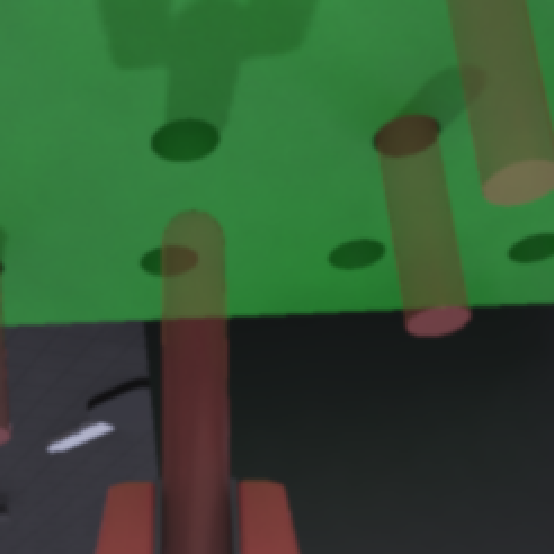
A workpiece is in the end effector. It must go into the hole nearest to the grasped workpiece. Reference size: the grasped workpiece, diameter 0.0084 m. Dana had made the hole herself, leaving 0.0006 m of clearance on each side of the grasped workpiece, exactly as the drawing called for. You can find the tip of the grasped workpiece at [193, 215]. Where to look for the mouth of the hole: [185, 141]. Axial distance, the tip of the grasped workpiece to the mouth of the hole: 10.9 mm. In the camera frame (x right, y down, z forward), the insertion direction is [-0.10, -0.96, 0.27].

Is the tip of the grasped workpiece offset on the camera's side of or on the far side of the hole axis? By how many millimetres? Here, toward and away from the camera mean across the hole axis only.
1.1 mm to the far side

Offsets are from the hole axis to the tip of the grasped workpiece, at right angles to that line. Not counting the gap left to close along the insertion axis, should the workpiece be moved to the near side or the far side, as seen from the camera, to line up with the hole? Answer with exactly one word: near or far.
near
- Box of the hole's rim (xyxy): [150, 118, 220, 162]
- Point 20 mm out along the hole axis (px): [200, 271]
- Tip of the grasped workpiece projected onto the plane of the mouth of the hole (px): [185, 146]

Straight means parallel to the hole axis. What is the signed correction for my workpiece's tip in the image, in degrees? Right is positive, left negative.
-5°
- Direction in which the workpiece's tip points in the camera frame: [-0.01, -0.96, 0.28]
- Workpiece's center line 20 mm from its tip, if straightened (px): [208, 350]
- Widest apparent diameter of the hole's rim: 70 px
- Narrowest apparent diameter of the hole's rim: 43 px
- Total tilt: 5°
